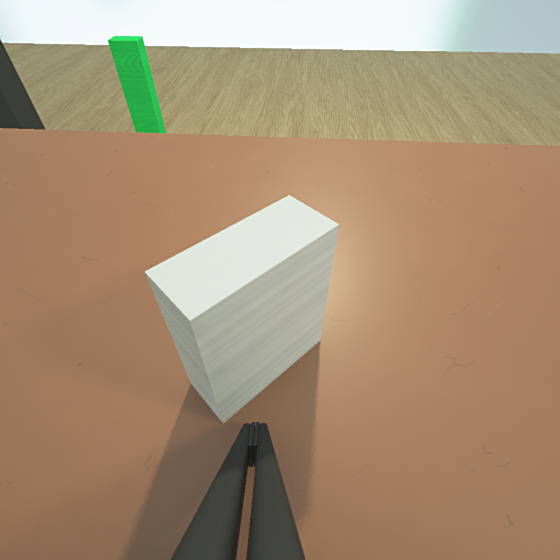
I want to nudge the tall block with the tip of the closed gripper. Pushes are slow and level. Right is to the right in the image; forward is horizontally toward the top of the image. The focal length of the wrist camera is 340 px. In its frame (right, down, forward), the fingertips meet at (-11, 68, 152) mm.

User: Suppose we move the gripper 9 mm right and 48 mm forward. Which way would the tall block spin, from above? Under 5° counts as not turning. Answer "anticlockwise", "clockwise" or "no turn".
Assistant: anticlockwise

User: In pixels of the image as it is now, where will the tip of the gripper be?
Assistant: (277, 340)

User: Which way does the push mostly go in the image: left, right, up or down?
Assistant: up

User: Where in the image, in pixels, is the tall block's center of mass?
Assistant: (254, 314)

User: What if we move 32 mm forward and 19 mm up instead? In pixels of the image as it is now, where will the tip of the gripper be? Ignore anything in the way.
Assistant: (256, 347)
